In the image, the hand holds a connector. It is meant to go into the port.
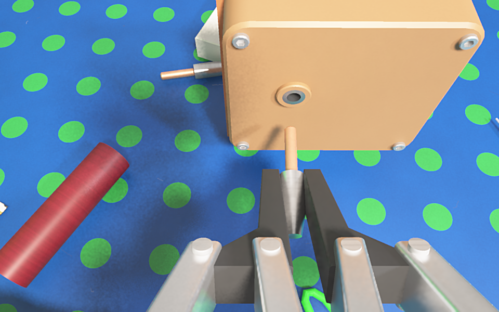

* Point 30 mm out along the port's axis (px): (299, 177)
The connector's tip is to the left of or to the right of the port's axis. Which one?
Left
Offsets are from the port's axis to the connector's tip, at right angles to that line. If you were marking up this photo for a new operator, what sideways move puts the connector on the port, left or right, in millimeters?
Right, 2 mm
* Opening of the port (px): (293, 97)
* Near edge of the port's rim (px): (293, 92)
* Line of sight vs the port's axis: 52 deg
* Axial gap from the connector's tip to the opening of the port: 7 mm
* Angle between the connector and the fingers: 36 deg
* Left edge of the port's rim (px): (286, 97)
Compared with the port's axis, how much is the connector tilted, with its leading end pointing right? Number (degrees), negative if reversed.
+2
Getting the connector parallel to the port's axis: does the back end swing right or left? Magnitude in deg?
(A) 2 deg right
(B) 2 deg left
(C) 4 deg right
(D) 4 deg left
A
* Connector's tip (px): (290, 128)
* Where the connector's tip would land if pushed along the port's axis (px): (289, 112)
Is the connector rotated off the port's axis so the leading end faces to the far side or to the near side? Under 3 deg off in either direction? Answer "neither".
neither
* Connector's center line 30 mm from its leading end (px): (292, 210)
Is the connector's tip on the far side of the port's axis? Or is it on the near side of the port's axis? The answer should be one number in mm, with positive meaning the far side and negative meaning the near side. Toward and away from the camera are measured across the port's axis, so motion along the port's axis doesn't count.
+8
